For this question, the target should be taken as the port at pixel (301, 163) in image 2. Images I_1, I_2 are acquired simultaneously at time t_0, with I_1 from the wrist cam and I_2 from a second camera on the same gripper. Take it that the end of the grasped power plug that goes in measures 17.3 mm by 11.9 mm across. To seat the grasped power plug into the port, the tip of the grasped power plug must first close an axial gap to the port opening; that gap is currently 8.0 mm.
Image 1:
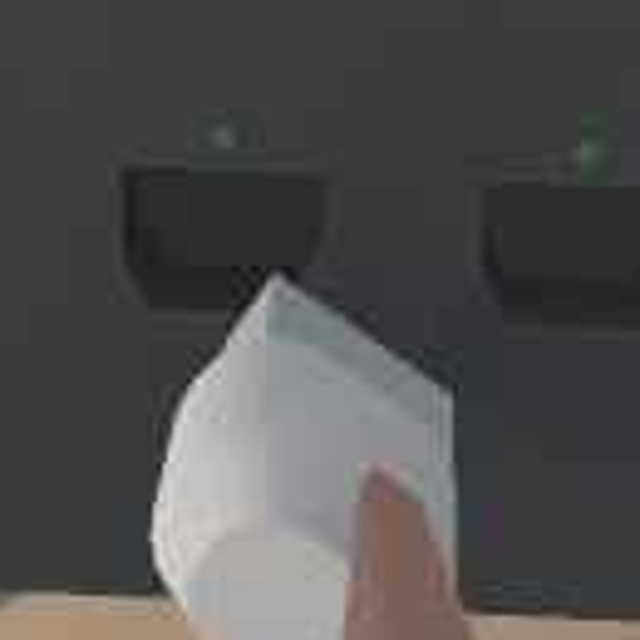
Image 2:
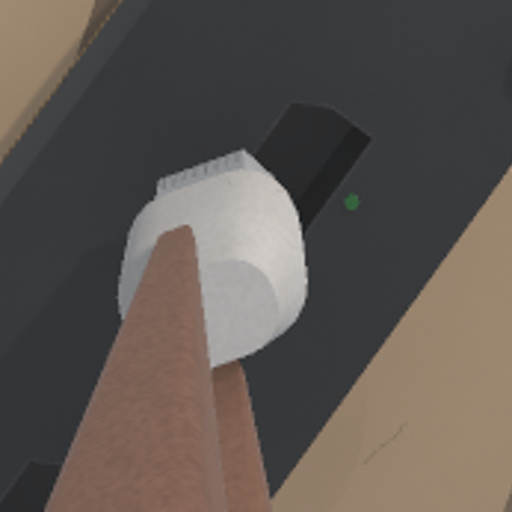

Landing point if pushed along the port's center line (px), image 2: (214, 180)

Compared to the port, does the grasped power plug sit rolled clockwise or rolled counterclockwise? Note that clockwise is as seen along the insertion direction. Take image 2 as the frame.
Clockwise

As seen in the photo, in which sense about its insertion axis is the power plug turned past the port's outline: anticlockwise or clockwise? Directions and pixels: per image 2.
clockwise

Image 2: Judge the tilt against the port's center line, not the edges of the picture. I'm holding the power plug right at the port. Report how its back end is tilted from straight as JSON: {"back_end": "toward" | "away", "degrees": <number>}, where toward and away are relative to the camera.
{"back_end": "toward", "degrees": 2}

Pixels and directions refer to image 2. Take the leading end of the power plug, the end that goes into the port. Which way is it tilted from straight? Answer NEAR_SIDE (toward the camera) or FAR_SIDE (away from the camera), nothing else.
FAR_SIDE
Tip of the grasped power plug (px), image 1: (322, 390)
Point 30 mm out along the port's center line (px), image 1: (177, 416)

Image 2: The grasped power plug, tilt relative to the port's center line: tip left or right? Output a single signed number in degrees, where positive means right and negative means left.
2

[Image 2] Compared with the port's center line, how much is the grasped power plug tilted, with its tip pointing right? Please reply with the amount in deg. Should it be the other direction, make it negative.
2
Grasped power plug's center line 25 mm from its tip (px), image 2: (211, 301)
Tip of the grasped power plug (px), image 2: (216, 207)
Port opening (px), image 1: (222, 241)
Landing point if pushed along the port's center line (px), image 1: (327, 345)
